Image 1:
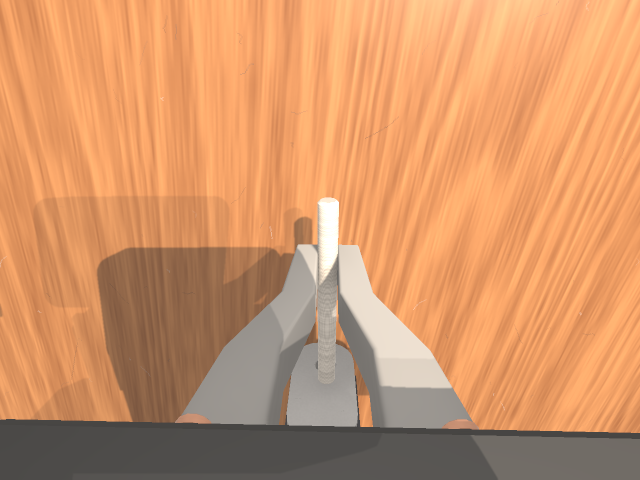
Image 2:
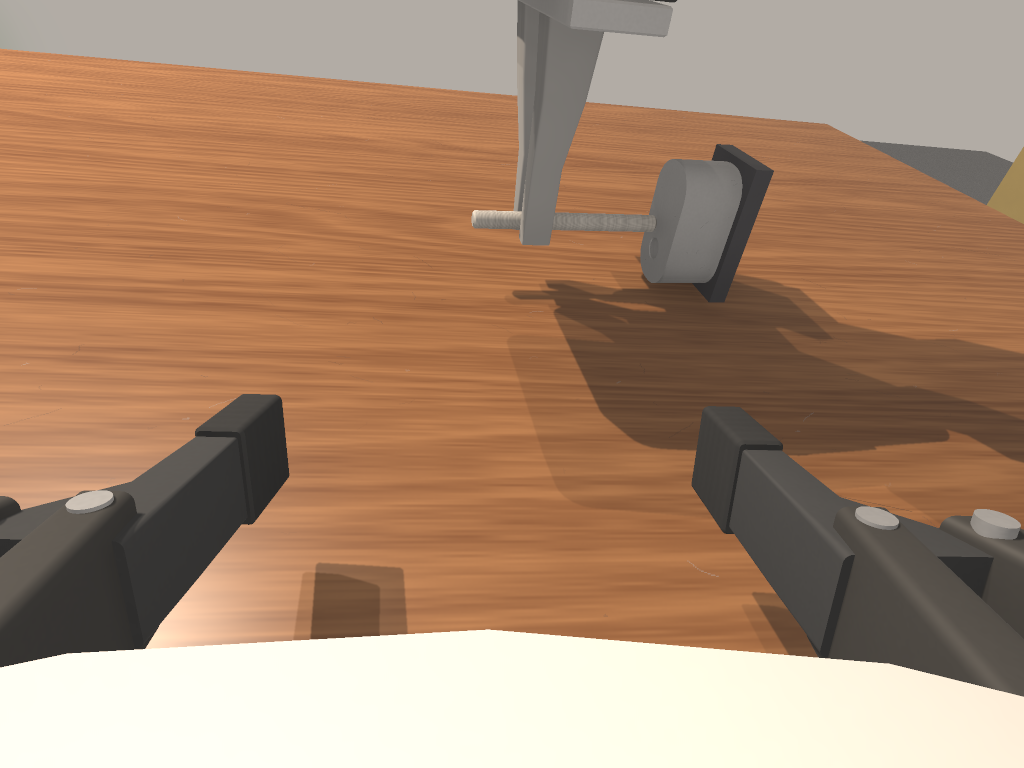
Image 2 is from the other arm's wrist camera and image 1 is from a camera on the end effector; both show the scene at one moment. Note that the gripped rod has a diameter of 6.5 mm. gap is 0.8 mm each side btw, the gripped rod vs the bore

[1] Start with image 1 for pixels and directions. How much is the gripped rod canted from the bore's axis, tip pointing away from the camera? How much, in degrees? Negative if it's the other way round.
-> 0
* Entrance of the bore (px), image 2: [653, 248]
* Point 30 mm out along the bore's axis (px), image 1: [326, 303]
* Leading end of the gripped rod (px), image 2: [654, 223]
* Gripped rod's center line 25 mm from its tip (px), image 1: [326, 327]
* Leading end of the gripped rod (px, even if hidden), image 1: [326, 379]
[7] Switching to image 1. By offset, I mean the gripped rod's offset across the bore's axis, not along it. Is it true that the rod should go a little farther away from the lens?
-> Yes
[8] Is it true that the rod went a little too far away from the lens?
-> No
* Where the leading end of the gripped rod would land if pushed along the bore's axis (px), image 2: [659, 223]
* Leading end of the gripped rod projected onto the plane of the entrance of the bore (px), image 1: [326, 383]
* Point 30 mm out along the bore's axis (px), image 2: [583, 247]
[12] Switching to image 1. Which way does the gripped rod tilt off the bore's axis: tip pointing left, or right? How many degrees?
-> 0°
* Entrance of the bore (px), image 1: [325, 364]
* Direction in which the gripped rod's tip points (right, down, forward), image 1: [0.00, 0.90, 0.43]
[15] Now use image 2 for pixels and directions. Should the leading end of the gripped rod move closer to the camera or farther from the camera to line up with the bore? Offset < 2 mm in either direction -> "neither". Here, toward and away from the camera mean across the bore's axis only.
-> Farther
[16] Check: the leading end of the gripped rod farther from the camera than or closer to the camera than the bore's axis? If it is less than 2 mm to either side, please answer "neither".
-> Closer
